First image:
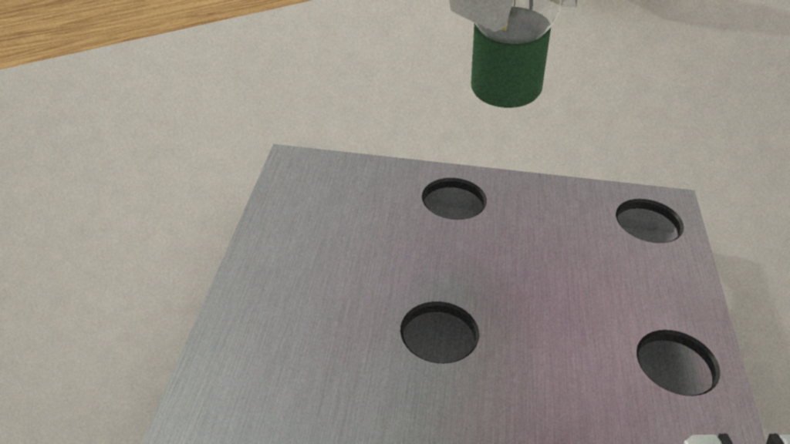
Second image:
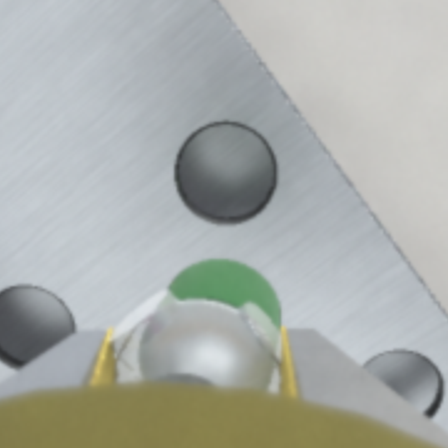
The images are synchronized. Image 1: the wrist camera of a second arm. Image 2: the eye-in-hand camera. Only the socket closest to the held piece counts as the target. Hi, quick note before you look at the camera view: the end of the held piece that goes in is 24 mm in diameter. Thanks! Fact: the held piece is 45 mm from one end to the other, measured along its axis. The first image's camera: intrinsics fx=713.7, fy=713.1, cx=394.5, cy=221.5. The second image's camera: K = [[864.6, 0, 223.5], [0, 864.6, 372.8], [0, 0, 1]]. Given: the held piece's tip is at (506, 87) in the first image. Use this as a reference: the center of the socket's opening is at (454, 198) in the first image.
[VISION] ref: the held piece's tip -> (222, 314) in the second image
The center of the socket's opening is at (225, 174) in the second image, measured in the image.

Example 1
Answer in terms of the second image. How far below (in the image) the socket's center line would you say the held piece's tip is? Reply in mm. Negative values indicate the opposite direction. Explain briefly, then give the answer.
Tip at (222, 314), socket at (225, 174)
Gap along the axis ≈ 58.1 mm
Pushed straight in, it lands at (229, 234)
Its miss has a component of 59.7 px down in the image
Scale that way ≈ 3.86 px/mm
Offset = 59.7 / 3.86 = 15.5 mm
Answer: 15.5

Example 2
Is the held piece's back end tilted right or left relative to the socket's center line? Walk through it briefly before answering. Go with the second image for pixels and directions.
Tip at (222, 314)
30 mm back along its center line: (199, 377)
If it were straight, that would be at (215, 379)
The difference has a component of 15.8 px left
At about 5.96 px/mm, that's 15.8 / 5.96 = 2.7 mm
Its back end leans asin(2.7 / 30) = 5° that way, so its tip points right
Answer: left
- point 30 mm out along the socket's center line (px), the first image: (461, 136)
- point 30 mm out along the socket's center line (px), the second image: (221, 203)
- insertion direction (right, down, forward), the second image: [0.03, -0.42, 0.91]
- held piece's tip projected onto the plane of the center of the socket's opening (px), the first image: (485, 216)

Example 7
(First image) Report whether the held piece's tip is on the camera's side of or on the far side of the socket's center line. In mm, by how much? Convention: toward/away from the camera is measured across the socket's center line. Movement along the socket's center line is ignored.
camera's side, 8.3 mm
